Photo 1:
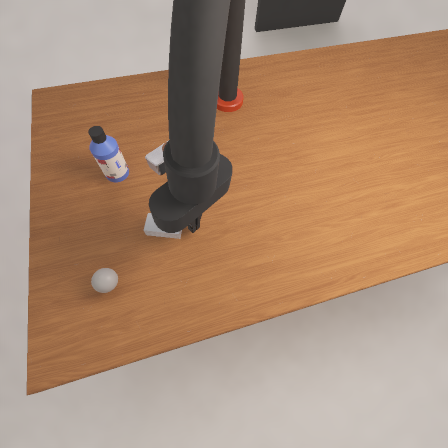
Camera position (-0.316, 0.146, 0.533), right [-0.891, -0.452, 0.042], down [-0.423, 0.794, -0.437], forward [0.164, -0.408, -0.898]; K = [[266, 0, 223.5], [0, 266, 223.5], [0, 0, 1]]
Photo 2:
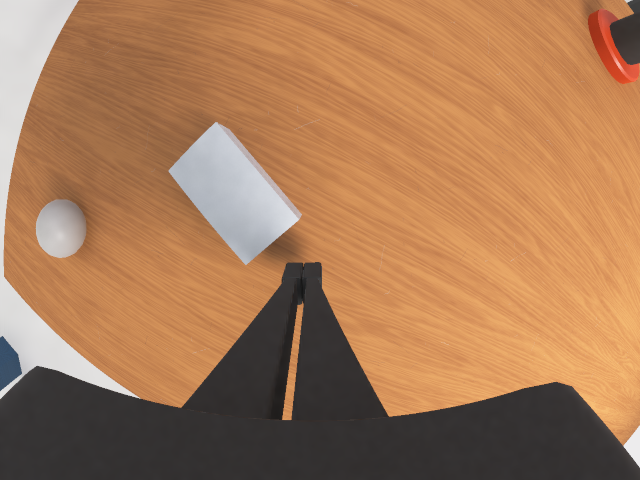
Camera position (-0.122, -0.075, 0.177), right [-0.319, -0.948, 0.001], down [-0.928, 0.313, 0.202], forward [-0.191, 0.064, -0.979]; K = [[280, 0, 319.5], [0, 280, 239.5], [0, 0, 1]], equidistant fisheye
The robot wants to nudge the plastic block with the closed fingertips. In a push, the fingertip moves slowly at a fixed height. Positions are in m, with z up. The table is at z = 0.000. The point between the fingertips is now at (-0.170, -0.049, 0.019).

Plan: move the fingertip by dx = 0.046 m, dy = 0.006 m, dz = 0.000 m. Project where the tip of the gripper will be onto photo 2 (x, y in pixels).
(268, 205)

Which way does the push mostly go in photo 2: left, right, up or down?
up

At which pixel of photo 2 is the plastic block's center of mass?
(235, 192)

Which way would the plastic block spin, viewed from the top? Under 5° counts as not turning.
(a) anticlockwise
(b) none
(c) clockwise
a

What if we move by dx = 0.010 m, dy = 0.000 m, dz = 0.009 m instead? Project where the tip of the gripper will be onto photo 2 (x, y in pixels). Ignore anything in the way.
(297, 264)
